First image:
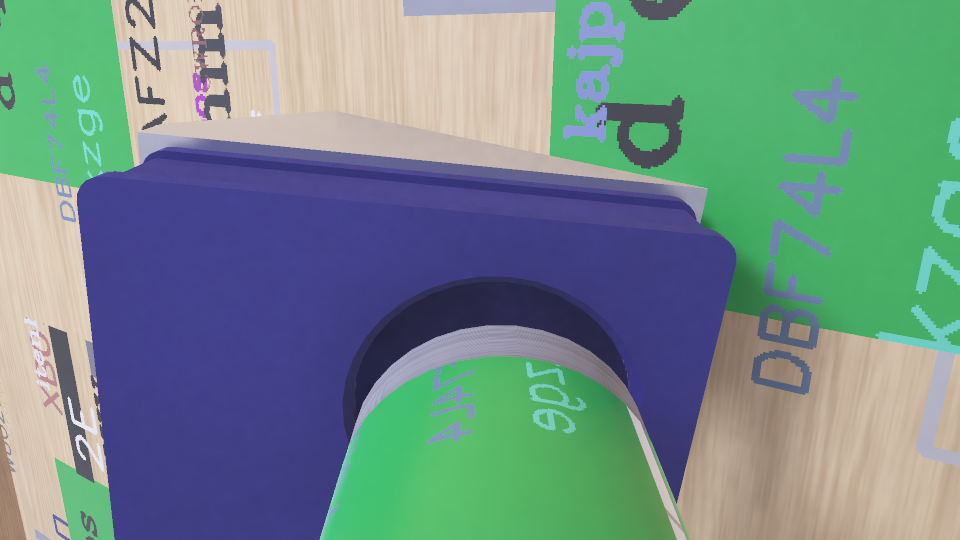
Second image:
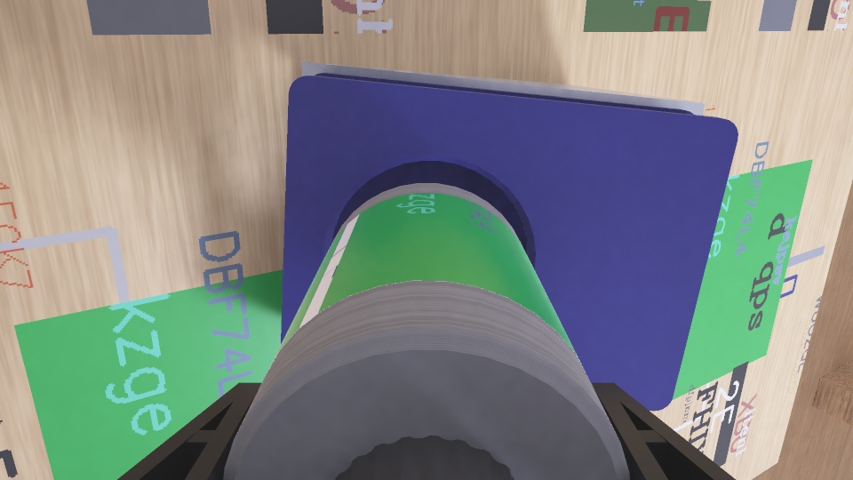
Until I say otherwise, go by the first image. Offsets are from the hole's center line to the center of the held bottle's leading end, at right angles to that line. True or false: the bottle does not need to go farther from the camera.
False
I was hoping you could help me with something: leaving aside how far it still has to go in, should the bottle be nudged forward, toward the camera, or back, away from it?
back
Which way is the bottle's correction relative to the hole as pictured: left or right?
Left
